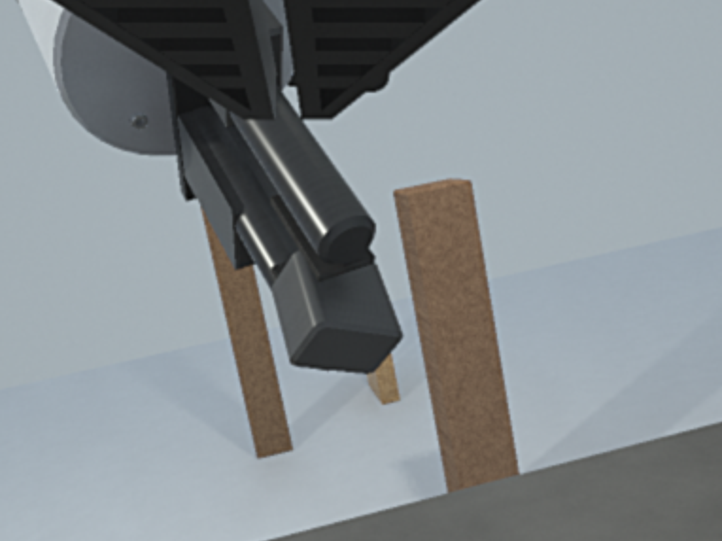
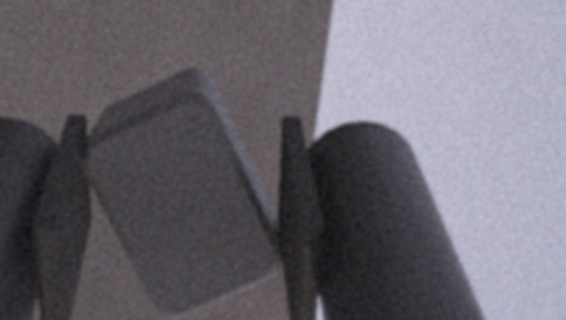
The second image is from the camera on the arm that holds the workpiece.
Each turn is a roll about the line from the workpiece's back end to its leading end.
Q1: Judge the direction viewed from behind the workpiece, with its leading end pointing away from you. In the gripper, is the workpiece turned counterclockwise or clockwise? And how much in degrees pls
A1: 26° counterclockwise

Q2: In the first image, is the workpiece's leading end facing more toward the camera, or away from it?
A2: Toward
